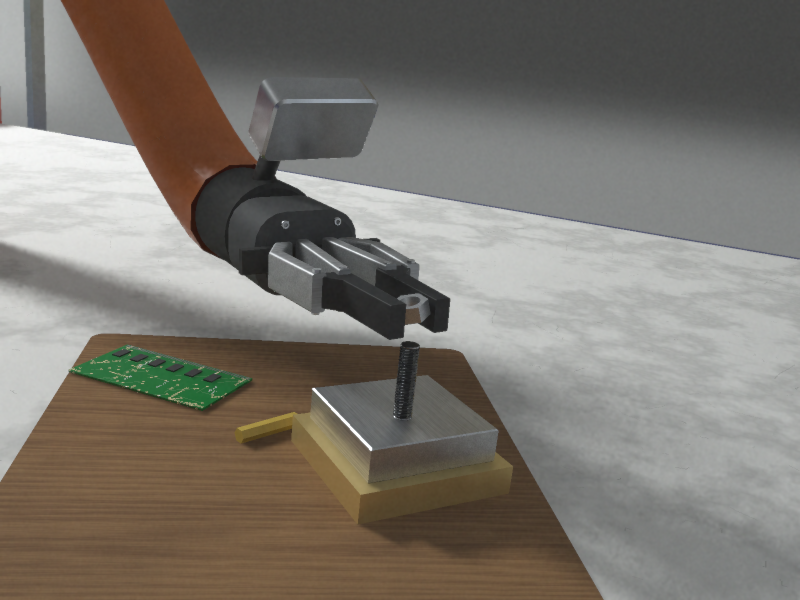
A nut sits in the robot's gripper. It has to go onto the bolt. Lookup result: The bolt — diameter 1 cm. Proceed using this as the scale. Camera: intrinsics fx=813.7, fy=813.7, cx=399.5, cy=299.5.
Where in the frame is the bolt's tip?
x=410, y=344
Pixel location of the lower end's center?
x=412, y=316
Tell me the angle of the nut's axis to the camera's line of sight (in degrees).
63.6 degrees
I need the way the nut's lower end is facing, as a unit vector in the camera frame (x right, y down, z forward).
[0.16, 0.89, 0.42]
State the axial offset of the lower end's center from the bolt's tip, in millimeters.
13.0 mm
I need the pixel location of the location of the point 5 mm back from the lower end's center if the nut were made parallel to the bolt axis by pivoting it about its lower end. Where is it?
x=413, y=307
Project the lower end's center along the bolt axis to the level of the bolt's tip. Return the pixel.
x=409, y=341
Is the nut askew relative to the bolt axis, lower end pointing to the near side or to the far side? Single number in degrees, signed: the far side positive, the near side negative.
9.1
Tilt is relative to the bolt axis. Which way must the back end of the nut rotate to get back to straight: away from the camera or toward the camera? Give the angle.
Away from the camera, 9.1°
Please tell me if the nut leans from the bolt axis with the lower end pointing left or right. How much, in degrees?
Right, 14.7 degrees
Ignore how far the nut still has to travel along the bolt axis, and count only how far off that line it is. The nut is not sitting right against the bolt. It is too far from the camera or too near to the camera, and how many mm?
Too far from the camera, by 3.7 mm.
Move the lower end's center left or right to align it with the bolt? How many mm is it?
Right, 0.7 mm
